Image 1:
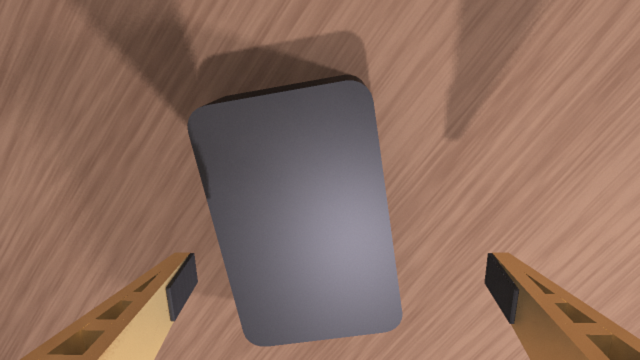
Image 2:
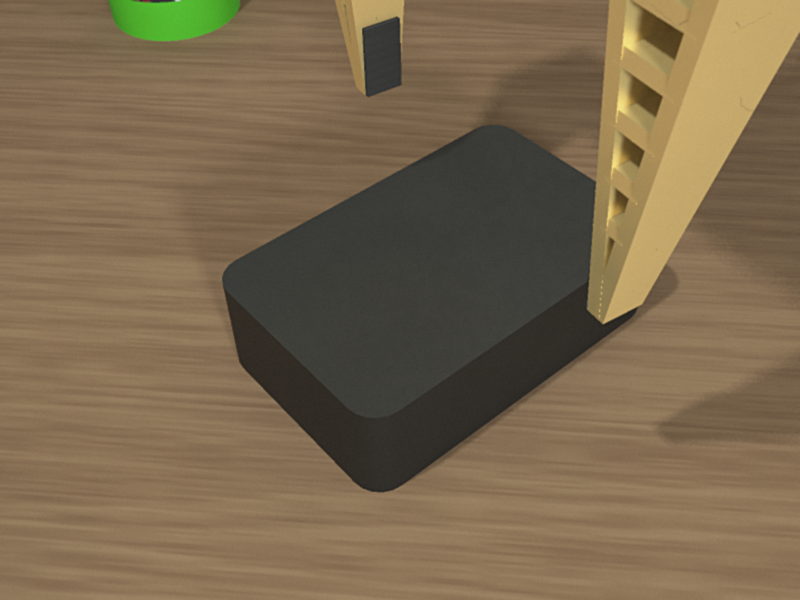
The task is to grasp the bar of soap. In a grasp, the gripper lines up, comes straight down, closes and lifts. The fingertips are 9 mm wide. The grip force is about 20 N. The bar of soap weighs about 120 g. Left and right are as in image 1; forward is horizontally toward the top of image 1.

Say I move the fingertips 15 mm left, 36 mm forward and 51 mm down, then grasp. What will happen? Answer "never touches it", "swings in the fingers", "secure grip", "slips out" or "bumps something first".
secure grip

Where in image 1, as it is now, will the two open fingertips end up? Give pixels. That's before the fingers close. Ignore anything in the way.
(192, 109) and (407, 106)

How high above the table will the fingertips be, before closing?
5 mm
